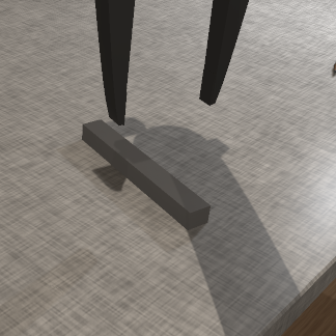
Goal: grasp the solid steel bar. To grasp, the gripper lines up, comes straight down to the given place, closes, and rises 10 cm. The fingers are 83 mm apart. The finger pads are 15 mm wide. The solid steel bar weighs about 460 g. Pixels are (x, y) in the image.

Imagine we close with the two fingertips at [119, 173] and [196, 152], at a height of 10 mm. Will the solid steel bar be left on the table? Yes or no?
No
